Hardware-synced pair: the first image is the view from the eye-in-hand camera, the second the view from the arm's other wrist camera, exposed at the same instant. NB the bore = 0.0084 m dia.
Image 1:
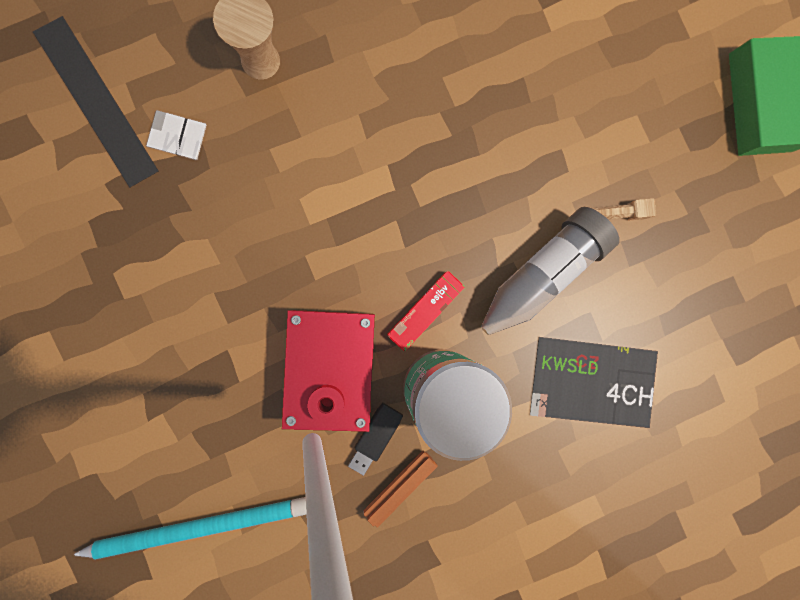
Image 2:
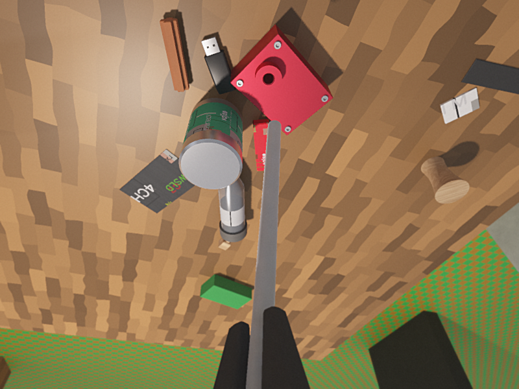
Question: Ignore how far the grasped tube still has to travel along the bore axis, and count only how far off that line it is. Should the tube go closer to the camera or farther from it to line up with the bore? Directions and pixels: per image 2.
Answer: Farther

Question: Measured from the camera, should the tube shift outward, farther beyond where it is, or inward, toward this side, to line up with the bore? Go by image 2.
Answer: Outward

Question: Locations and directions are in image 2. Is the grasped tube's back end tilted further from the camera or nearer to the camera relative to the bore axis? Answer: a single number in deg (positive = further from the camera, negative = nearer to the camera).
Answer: 5

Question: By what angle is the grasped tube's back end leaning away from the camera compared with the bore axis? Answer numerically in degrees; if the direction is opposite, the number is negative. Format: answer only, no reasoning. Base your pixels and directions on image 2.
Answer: 5

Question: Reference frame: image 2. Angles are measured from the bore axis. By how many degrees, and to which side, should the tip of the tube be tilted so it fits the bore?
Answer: 7° to the left

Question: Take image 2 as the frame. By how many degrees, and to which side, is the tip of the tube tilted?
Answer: 7° to the right
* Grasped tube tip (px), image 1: (311, 442)
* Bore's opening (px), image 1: (325, 405)
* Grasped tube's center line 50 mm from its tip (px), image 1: (317, 485)
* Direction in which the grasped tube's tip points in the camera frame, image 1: [-0.22, 0.01, 0.98]
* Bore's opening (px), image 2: (268, 79)
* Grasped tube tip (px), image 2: (274, 125)
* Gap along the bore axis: 74 mm
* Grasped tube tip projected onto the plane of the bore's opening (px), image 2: (268, 78)
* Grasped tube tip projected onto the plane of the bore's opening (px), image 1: (325, 406)
